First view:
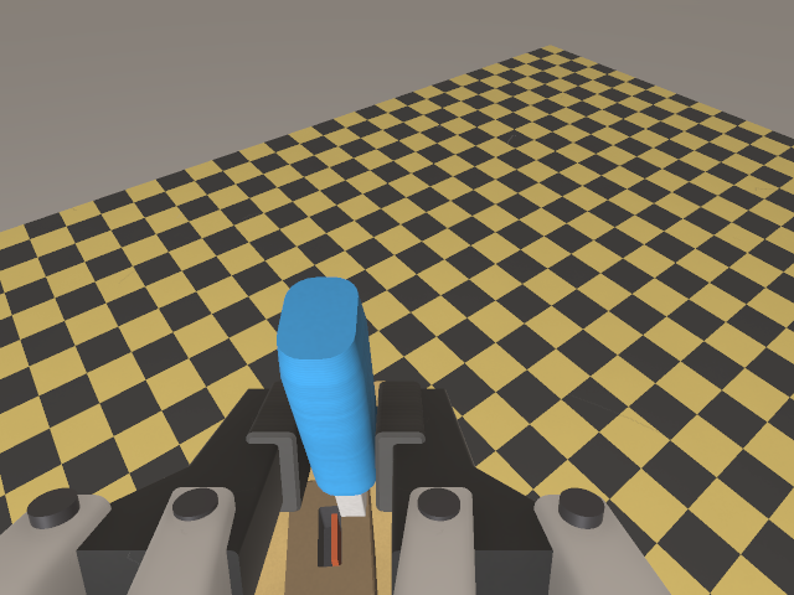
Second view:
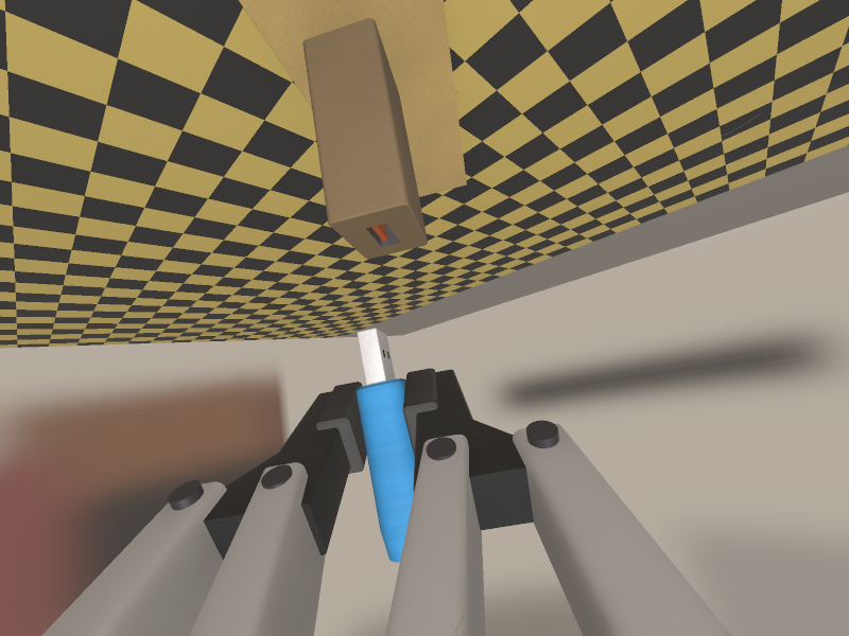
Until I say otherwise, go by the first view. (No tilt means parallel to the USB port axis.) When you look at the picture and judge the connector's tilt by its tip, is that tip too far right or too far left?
The tip is too far right.

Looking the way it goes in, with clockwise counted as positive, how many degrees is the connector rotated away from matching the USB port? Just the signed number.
+5

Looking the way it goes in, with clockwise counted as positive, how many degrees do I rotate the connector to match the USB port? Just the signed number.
-5

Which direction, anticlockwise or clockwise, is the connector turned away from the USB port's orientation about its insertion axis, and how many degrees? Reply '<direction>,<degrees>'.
clockwise,5

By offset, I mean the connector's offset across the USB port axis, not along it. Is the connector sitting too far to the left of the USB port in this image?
No
